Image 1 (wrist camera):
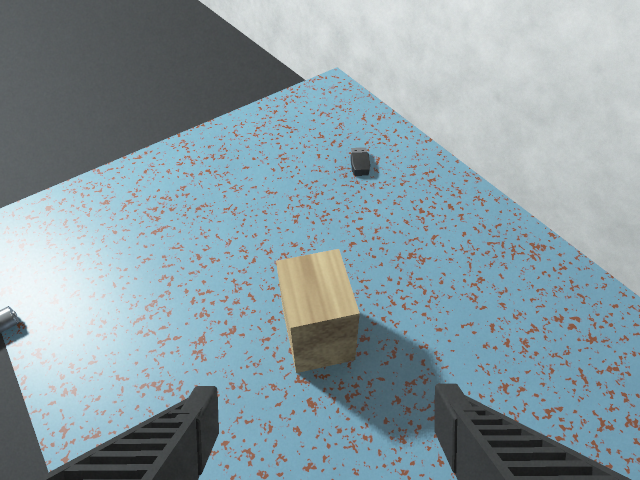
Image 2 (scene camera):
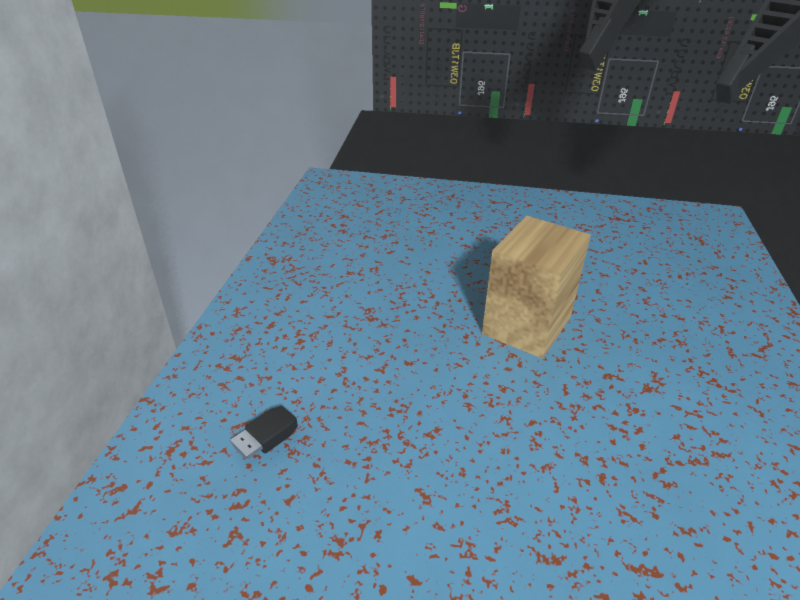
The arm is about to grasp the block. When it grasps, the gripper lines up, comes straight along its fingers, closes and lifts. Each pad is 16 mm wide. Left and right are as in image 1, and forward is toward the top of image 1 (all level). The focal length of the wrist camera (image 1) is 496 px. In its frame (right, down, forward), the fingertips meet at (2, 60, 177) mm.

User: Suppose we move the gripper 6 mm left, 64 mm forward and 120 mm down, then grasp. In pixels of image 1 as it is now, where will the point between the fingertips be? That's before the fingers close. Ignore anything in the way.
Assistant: (317, 375)

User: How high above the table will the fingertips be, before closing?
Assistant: 12 mm

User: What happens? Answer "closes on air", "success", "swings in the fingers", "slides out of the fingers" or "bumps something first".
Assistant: closes on air

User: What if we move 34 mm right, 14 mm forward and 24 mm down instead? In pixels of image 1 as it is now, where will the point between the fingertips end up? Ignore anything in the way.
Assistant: (410, 396)

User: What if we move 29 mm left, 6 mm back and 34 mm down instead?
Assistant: (254, 455)
